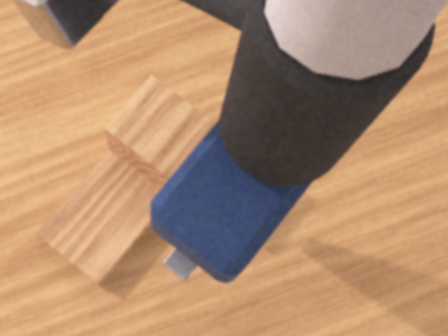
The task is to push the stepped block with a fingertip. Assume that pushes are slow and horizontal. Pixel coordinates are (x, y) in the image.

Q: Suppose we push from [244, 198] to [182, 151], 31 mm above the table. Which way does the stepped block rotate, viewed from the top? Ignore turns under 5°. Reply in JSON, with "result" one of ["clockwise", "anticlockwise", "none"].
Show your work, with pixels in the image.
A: In the image, it goes mostly left.
The center of mass is at [144, 163]. Projected to the push's height, it's at [143, 155].
The push's line passes above the center of mass.
Pushing left, above the center of mass, turns it counterclockwise.
Answer: {"result": "anticlockwise"}
